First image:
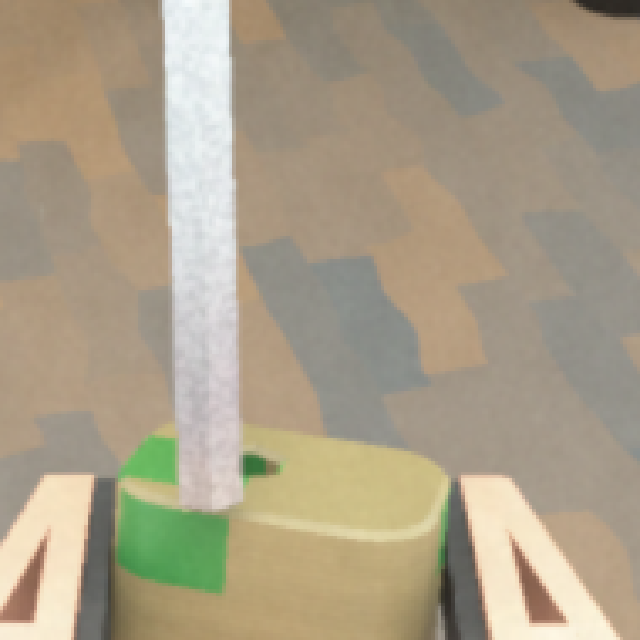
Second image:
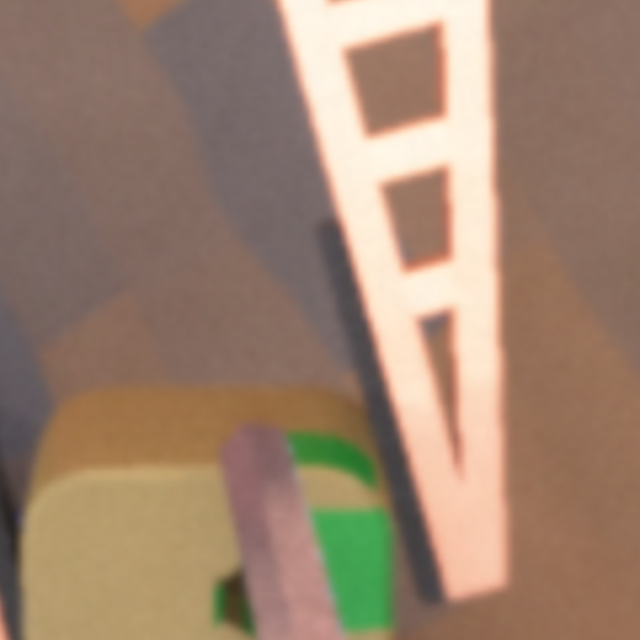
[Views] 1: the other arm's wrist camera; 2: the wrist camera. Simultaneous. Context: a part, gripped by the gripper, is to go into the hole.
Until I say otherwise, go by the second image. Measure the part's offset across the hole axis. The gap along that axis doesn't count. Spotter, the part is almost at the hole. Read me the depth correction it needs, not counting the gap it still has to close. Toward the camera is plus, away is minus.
-11 mm
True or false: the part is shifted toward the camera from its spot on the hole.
True
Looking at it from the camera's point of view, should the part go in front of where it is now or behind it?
behind
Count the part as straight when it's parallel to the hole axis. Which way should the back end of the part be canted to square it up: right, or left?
It should be canted left.
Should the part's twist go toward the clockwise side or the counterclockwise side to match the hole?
clockwise
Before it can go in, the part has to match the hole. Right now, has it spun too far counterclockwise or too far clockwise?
counterclockwise
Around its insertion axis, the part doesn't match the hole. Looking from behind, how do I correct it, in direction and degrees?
Clockwise by 19.5°
